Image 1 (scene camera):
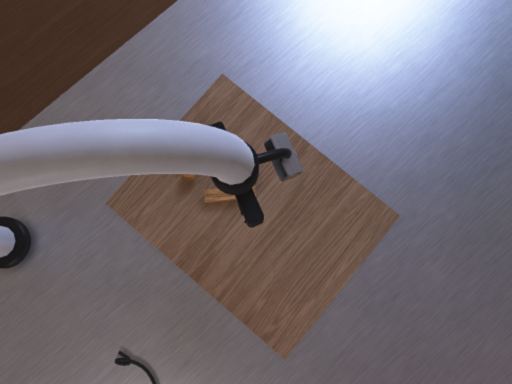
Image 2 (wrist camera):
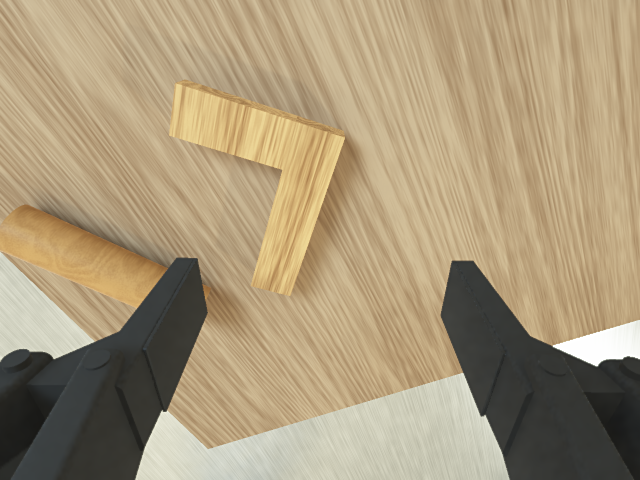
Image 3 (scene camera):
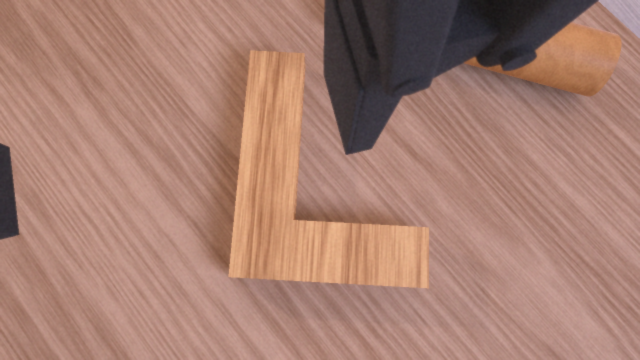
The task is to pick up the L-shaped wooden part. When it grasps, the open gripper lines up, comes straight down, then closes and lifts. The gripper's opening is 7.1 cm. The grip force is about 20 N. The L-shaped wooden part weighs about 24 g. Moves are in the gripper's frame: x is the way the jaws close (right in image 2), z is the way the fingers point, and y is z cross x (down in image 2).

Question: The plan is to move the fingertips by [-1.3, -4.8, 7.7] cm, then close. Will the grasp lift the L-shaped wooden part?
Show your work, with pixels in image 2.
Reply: Open fingertips: [206, 78] and [380, 78]
Their height above the table: 1.0 cm
Way in: a finger hits the L-shaped wooden part at [206, 104].
Answer: No.

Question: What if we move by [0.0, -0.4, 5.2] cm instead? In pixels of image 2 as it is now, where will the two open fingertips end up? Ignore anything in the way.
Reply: [237, 201] and [411, 202]

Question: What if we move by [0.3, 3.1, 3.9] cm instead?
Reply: [246, 291] and [414, 293]
